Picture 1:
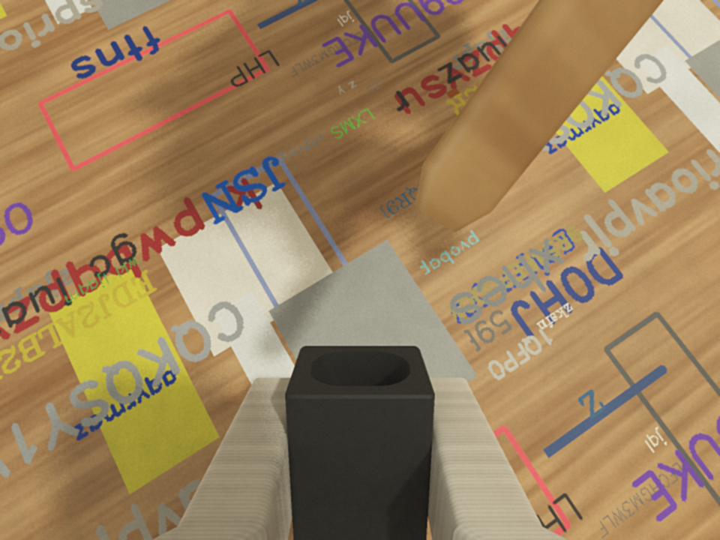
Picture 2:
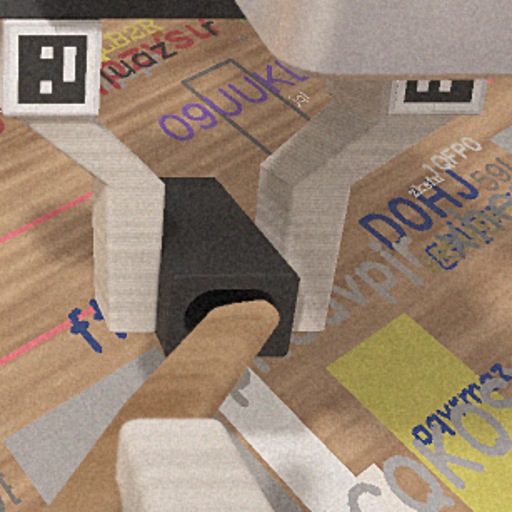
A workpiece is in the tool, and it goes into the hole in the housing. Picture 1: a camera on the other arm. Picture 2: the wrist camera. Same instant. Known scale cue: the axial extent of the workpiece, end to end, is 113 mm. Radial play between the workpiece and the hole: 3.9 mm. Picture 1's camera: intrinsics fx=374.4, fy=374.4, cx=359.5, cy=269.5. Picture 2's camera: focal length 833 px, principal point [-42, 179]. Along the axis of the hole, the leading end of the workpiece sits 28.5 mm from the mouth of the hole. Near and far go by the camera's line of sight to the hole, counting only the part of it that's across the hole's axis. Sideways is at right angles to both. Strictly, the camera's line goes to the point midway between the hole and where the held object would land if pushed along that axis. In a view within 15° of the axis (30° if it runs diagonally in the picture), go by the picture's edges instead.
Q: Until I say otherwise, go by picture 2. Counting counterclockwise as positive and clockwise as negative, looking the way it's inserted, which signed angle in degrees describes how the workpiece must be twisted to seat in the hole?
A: -22°
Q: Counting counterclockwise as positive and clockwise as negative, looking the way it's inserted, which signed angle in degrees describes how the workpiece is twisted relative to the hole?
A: 22°
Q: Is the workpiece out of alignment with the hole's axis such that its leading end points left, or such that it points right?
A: right
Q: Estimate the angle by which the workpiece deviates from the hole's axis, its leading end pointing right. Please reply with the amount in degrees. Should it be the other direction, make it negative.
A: 23
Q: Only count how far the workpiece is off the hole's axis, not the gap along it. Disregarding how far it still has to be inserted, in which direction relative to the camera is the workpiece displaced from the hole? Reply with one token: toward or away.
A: toward
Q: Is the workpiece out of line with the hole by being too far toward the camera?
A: Yes
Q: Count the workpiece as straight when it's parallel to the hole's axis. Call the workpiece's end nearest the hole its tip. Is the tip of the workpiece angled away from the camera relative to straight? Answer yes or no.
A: yes
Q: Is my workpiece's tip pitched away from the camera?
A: Yes.
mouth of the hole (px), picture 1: [359, 367]
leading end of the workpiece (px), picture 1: [435, 219]
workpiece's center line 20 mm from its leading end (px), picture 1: [566, 46]
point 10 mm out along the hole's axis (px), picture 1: [359, 314]
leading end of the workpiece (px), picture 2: [250, 309]
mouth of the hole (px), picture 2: [231, 317]
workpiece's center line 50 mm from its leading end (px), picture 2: [117, 471]
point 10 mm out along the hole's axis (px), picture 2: [249, 346]
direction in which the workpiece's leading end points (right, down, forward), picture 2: [0.55, -0.19, 0.82]
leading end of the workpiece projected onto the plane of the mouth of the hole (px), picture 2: [196, 230]
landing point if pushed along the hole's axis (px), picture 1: [424, 436]
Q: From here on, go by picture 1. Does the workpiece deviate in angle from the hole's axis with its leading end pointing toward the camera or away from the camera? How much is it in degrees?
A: away, 5 degrees
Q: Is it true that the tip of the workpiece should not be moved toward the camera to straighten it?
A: No
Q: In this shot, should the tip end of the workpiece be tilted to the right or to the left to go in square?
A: It should be tilted to the right.
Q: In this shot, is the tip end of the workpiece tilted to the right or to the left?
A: It's tilted to the left.
